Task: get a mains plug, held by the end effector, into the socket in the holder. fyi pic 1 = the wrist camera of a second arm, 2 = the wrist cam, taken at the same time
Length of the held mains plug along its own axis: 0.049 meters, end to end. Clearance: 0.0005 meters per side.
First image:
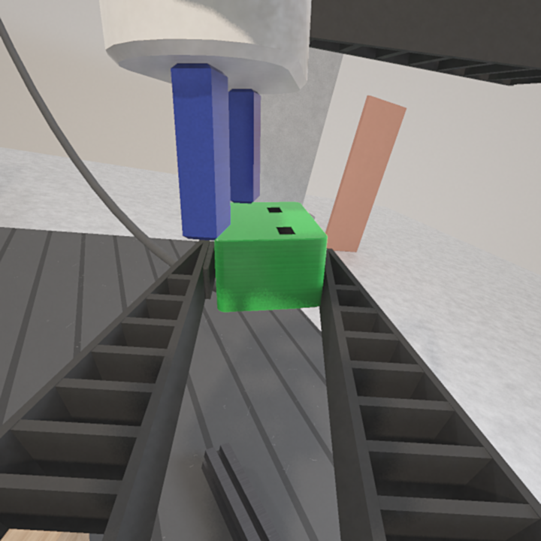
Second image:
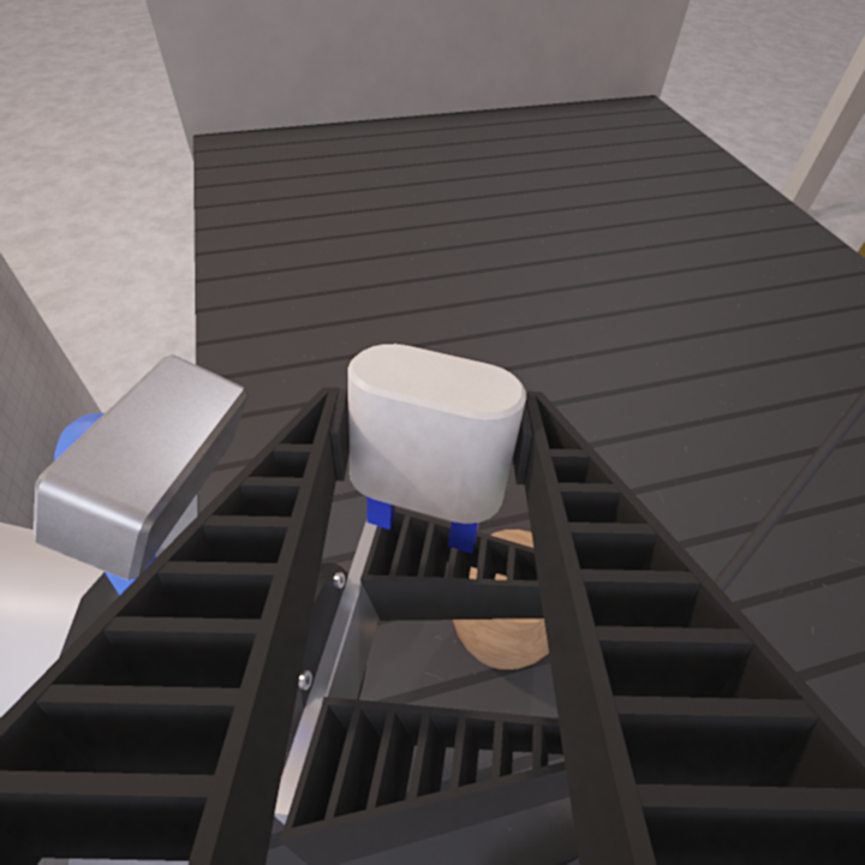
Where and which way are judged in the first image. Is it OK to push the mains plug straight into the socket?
Not yet. Tilt the mains plug's tail end 4° nearer to the camera, pivoting on its tip. Roll it 16° anticlockwise, as seen from its tail end. Shift the mains plug 10.0 mm to the right and 61.2 mm further from the camera. Then push it straight in.

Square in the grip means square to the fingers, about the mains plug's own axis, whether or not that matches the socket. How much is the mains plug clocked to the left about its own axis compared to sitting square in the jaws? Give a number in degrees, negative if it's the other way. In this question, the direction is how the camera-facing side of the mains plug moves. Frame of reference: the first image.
16
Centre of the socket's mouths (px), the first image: (279, 219)
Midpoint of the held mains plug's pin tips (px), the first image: (230, 214)
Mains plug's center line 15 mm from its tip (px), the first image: (228, 103)
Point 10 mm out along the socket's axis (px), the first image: (280, 189)
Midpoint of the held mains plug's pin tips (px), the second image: (420, 533)
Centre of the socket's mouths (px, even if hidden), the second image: (652, 643)
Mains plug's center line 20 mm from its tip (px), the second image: (426, 477)
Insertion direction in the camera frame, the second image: [0.00, 0.78, 0.62]
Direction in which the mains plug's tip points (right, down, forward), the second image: [-0.08, 0.78, 0.62]
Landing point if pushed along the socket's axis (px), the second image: (421, 581)
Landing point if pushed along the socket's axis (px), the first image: (232, 326)
